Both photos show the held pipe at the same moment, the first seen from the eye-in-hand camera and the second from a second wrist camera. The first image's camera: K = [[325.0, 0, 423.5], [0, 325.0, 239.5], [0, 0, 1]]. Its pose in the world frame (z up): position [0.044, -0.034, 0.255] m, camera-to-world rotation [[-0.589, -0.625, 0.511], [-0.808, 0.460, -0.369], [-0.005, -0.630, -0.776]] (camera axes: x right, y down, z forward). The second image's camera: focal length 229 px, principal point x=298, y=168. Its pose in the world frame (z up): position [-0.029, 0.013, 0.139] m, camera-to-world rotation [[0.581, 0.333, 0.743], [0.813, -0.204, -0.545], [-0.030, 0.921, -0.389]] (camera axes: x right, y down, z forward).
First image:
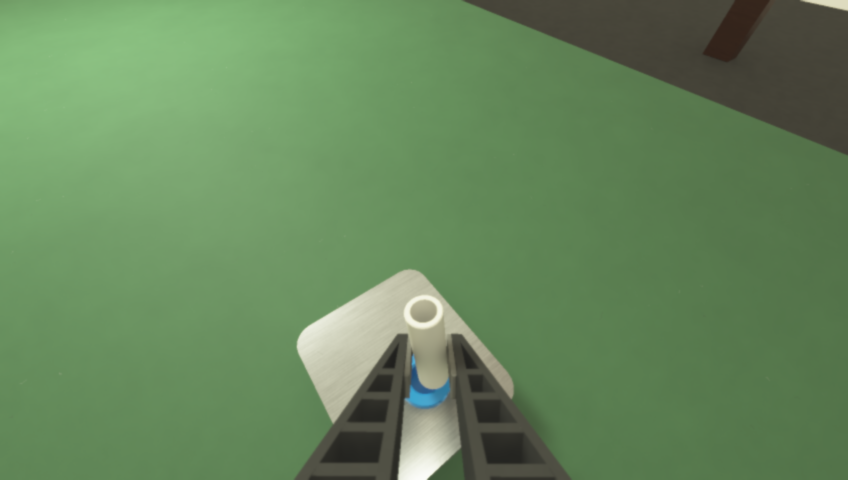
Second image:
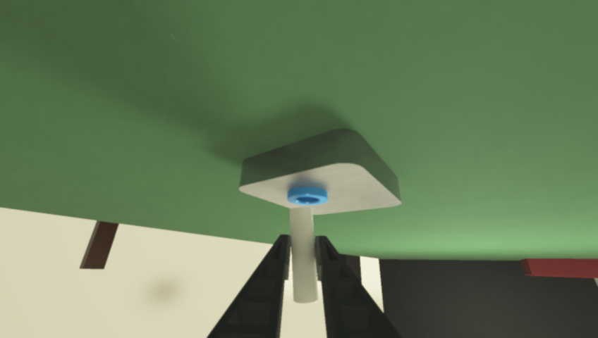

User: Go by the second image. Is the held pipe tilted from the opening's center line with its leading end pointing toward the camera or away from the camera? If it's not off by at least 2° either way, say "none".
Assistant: Toward
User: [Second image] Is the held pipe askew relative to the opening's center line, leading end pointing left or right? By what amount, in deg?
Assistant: Left, 5°
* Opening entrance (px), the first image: x=425, y=377
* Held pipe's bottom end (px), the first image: x=433, y=373
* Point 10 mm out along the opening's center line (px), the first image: x=424, y=369
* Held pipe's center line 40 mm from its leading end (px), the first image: x=425, y=323
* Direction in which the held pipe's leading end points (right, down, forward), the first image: [0.09, 0.72, 0.68]
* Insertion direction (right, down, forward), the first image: [0.00, 0.63, 0.78]
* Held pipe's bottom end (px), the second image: x=300, y=208
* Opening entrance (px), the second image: x=307, y=200
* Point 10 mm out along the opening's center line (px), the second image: x=307, y=217
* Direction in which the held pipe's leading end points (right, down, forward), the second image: [-0.05, -0.96, 0.26]
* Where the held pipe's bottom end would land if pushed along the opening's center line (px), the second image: x=301, y=200
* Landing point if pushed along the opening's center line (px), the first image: x=433, y=377
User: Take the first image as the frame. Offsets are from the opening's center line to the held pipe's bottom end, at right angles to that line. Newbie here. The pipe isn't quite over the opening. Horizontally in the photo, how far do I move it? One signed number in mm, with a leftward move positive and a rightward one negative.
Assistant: +3.6 mm
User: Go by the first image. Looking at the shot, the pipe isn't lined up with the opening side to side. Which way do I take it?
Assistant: Left
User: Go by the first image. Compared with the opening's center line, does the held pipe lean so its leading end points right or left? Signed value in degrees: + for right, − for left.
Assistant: +5
